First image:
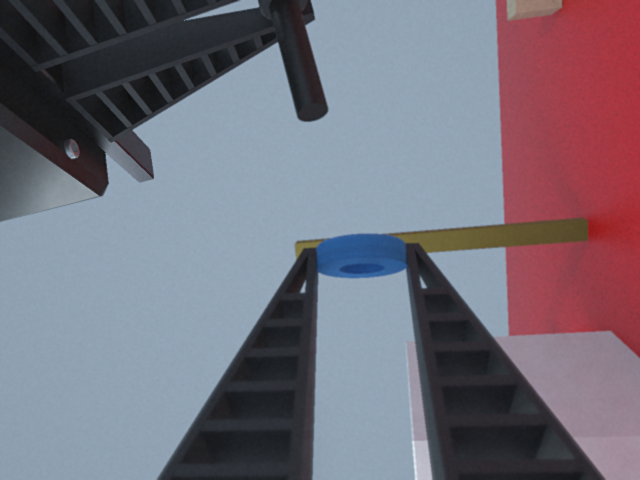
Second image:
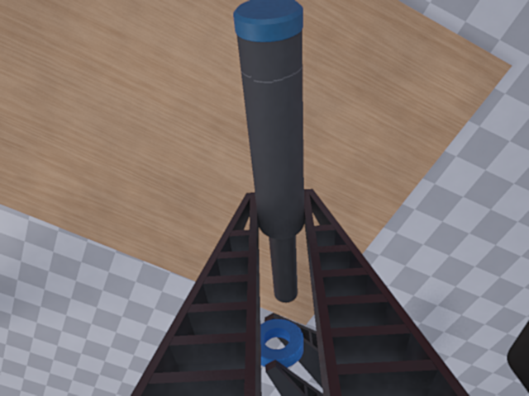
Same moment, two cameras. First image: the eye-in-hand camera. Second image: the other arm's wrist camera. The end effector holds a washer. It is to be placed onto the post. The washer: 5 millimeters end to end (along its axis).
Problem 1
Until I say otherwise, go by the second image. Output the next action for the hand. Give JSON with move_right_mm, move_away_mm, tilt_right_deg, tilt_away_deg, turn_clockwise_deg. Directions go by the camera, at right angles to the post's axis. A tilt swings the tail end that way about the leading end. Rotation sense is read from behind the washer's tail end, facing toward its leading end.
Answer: {"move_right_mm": 4.0, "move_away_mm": -2.6, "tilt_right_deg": 0, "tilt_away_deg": 12, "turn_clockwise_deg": 0}
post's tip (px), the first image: (312,112)
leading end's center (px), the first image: (360,245)
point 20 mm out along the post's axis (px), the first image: (335,196)
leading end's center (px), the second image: (276,338)
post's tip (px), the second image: (285,292)
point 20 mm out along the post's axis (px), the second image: (288,328)
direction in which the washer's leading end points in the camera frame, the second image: [-0.07, -0.86, -0.51]
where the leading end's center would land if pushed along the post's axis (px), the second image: (271,286)
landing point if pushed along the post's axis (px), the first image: (325,119)

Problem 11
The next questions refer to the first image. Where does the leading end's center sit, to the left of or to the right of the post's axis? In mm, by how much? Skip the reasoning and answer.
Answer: 2.4 mm right

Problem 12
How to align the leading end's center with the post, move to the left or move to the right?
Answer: left

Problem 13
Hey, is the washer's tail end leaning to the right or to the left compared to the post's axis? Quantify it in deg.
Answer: 12 degrees left

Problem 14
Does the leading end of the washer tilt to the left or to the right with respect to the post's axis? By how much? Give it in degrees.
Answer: 12 degrees right
